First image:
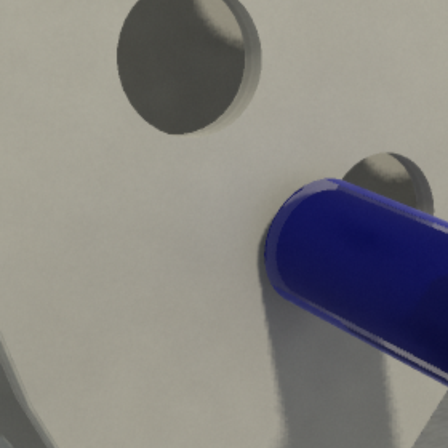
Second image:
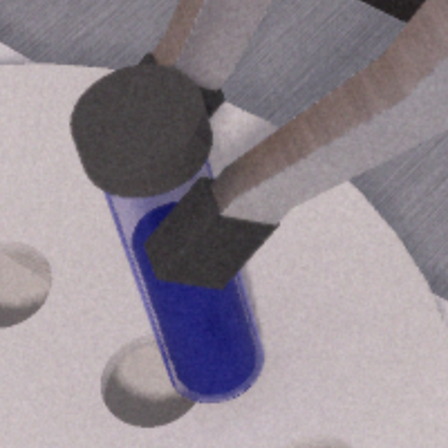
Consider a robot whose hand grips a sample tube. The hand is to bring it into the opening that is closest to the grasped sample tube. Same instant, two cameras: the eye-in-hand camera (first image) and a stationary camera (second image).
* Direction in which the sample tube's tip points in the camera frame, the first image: [-0.71, -0.26, 0.65]
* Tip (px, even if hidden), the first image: (316, 240)
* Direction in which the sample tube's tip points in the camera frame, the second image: [0.18, 0.57, 0.80]
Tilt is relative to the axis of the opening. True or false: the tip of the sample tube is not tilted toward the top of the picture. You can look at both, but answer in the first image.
False
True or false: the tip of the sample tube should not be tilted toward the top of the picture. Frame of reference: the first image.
True
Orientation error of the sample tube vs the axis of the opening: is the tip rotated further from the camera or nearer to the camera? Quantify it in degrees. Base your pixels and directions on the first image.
Nearer, 4°
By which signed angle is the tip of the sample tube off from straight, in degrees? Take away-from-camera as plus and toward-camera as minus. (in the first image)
-4°
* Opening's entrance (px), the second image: (152, 380)
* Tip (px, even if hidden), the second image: (217, 365)
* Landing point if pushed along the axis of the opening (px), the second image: (218, 368)
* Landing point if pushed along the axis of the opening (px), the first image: (312, 239)
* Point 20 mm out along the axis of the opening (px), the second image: (133, 332)
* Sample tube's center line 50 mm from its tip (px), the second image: (167, 211)
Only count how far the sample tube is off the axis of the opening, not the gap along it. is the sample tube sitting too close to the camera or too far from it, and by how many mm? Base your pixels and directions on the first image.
too close to the camera, 12.6 mm
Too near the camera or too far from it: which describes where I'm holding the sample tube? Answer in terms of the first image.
Too near the camera.
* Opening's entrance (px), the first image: (382, 219)
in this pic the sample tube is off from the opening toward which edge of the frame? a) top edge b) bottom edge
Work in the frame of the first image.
b
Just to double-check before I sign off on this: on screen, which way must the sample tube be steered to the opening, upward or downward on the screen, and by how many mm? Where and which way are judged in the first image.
Upward, 5.9 mm
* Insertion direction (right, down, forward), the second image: [0.16, 0.47, 0.87]
